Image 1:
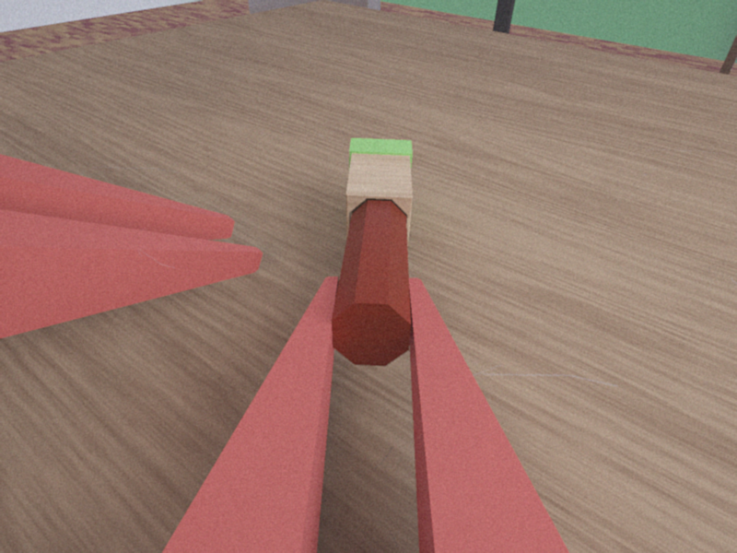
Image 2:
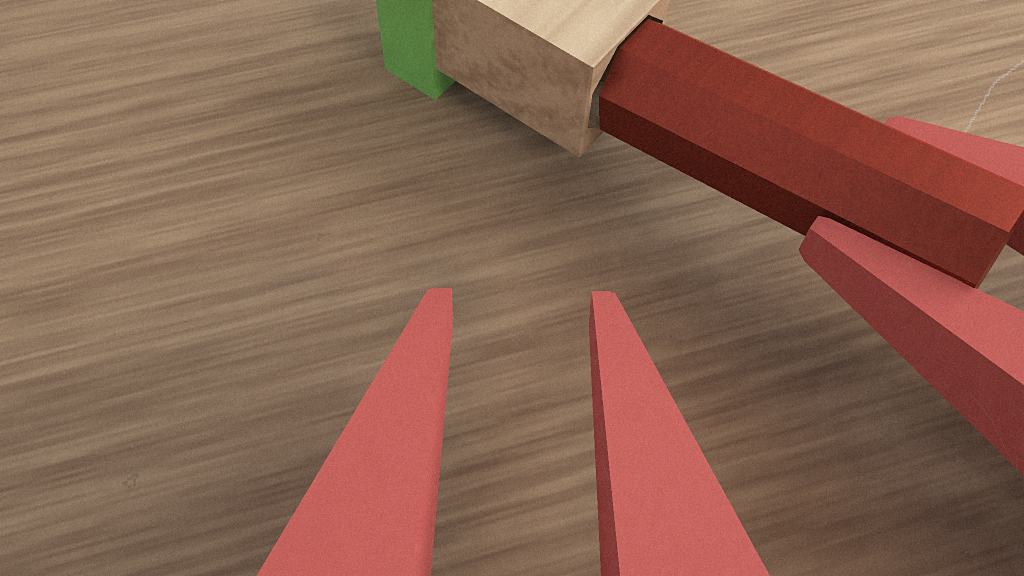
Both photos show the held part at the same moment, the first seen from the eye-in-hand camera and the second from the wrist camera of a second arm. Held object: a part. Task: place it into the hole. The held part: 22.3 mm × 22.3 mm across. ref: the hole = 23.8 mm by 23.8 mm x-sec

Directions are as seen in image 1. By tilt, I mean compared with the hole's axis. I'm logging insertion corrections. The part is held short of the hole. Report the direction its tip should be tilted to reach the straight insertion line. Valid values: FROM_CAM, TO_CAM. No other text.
TO_CAM
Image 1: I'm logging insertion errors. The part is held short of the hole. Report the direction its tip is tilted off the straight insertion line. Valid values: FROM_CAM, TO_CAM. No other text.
FROM_CAM
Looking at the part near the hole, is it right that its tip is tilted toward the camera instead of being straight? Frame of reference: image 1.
No
